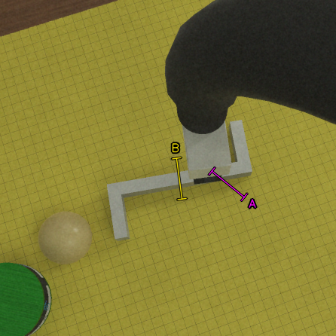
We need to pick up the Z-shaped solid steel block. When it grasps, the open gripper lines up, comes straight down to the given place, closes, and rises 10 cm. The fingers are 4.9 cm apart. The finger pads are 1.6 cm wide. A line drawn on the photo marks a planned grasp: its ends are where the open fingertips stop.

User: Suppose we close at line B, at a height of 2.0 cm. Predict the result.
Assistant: It's held firmly, and lifts cleanly.
